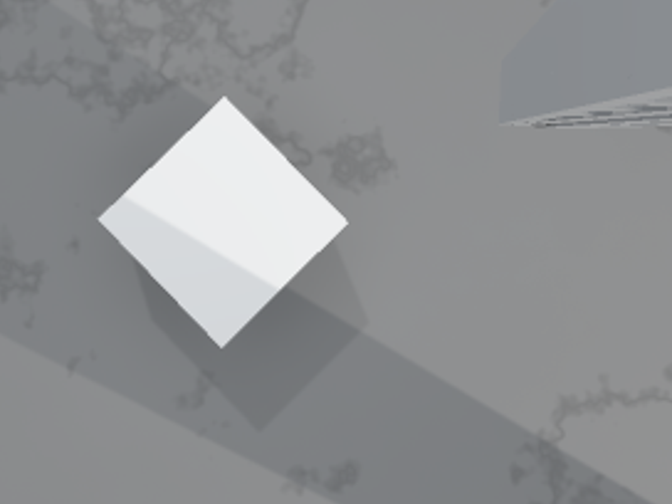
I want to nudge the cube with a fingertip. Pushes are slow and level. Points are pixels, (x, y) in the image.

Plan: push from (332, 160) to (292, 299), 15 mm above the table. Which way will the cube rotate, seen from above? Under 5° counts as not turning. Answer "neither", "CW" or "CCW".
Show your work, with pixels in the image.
In the image, it goes mostly down.
The center of mass is at (222, 218).
The push's line passes right of the center of mass.
Pushing down, right of the center of mass, turns it clockwise.
Answer: CW
